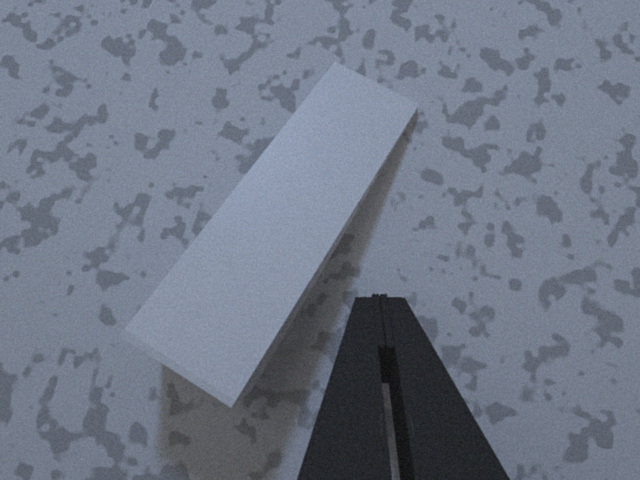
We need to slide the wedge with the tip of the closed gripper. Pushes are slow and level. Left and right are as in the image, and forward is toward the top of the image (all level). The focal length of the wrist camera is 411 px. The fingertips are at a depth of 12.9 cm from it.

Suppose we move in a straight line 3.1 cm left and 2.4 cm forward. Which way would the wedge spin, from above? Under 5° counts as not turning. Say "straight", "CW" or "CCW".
CCW
